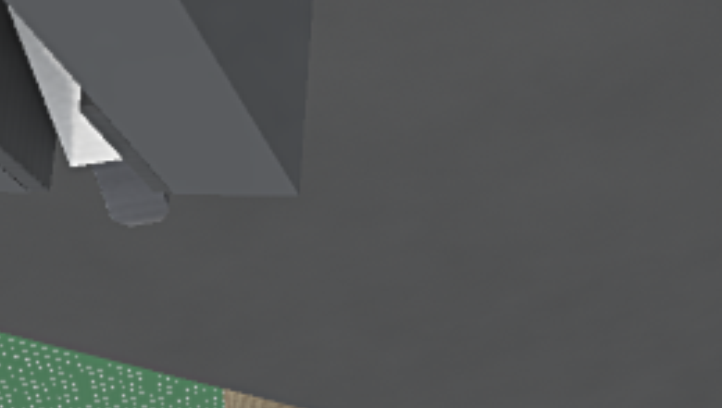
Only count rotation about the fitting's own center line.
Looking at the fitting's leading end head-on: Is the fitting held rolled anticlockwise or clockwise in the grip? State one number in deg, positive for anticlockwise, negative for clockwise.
-12.4
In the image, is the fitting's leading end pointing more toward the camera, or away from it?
away
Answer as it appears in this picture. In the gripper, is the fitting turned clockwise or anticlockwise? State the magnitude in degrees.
12.4 degrees anticlockwise
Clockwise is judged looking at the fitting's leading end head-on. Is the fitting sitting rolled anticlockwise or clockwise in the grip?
clockwise
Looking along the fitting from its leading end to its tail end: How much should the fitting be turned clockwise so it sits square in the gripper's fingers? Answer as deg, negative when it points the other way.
-12.4
